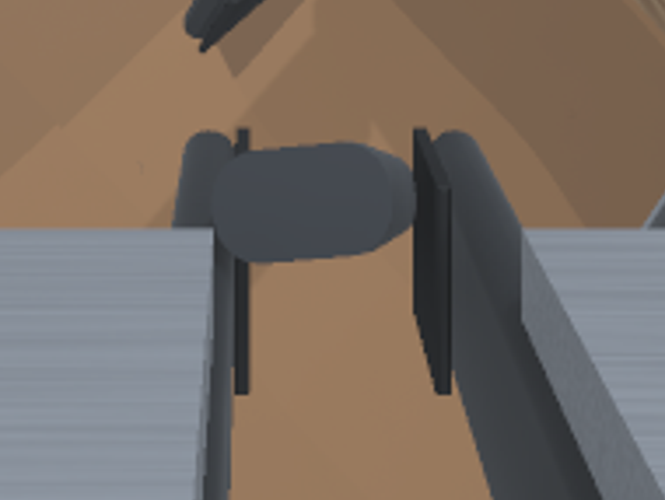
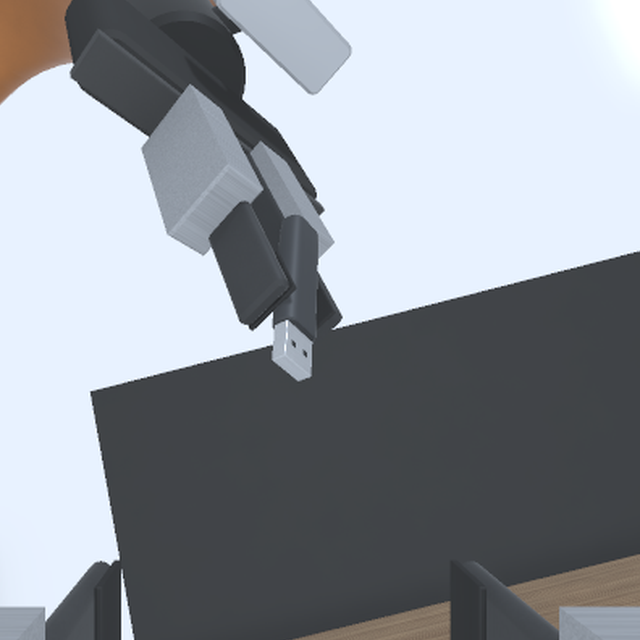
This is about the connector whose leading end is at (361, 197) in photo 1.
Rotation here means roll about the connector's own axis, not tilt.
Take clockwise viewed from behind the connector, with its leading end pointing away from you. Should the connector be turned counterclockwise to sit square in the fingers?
no
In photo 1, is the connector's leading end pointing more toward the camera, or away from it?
away
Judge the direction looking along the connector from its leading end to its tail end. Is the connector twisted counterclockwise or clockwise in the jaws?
clockwise
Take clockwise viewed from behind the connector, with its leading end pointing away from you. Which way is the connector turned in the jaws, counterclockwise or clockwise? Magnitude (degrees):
5° counterclockwise
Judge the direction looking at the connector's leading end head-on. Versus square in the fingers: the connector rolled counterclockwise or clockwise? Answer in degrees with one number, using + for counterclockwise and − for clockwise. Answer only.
-5
